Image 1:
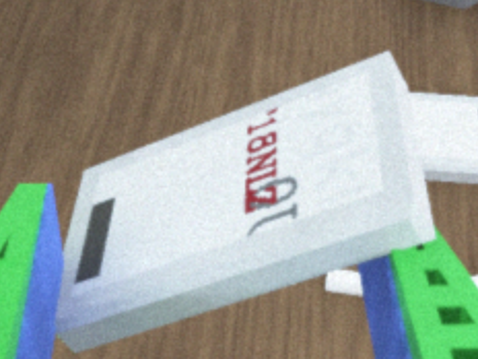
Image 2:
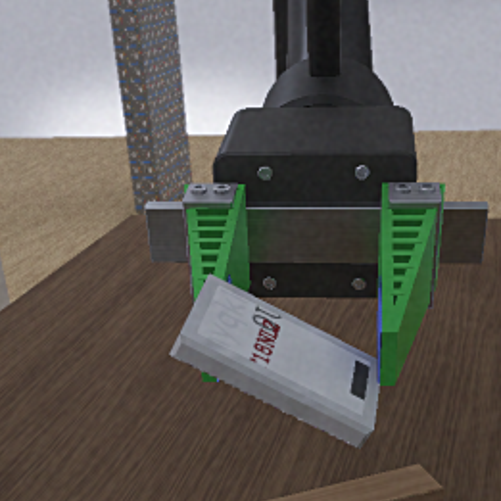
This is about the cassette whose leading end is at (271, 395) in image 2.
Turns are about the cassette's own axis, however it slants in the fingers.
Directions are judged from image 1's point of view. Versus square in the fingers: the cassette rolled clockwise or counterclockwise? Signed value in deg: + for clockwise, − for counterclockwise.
-28
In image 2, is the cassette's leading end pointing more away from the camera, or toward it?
toward
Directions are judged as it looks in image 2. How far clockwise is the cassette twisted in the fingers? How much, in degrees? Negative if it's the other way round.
+28
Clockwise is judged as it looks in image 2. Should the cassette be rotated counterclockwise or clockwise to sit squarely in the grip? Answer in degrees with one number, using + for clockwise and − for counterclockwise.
-28
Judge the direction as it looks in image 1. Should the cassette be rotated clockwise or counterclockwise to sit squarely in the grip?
clockwise
